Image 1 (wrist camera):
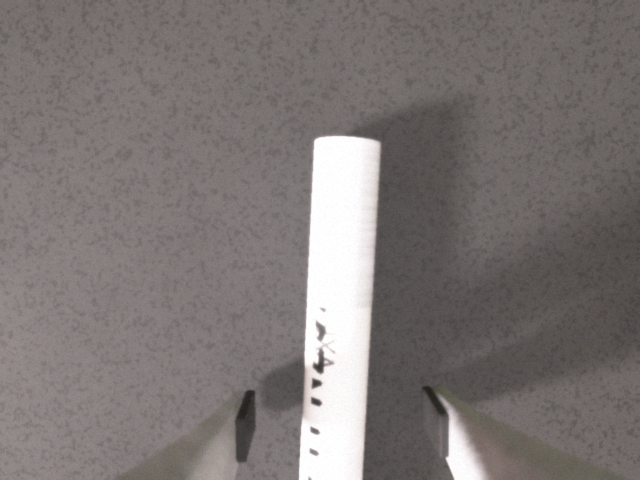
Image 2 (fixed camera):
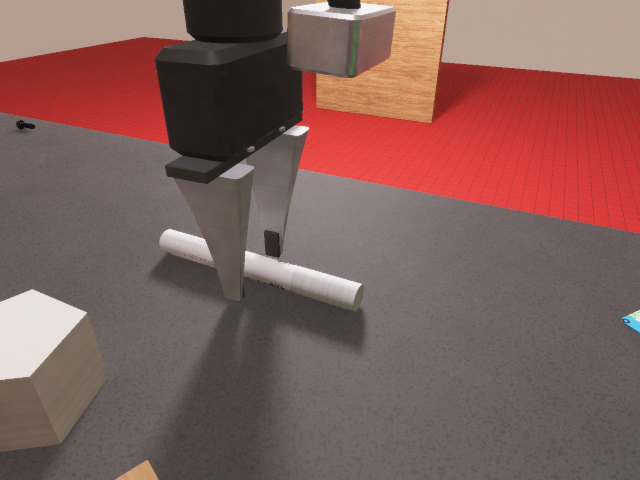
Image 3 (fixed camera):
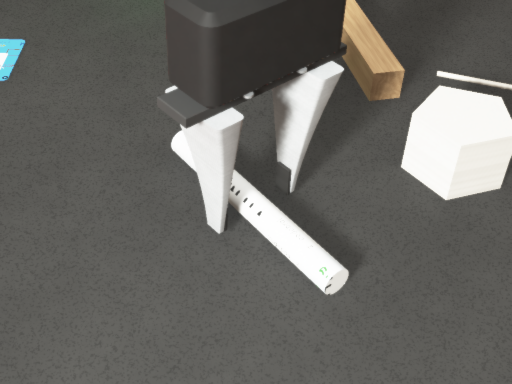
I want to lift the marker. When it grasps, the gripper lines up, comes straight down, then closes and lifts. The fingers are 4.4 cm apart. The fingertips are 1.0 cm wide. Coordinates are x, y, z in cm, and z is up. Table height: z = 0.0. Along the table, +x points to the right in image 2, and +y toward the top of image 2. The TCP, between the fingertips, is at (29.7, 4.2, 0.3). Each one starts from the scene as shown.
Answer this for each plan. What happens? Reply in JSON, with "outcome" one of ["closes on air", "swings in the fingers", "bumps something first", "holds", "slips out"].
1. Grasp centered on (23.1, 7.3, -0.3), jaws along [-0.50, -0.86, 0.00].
{"outcome": "bumps something first"}
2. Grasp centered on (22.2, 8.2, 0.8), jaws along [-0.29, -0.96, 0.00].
{"outcome": "closes on air"}
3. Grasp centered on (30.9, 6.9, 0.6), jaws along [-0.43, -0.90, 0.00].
{"outcome": "bumps something first"}
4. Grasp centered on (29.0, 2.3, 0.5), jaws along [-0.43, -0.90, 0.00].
{"outcome": "bumps something first"}
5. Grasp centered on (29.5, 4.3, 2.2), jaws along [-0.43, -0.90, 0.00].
{"outcome": "closes on air"}
